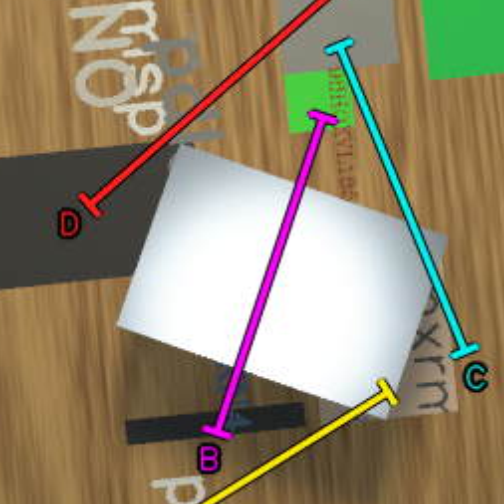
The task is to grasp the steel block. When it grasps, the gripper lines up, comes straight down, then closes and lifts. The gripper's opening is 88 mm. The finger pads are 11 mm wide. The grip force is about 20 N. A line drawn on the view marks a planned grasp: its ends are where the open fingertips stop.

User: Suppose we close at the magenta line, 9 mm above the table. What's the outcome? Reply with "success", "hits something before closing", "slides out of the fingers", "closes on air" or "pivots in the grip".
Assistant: success
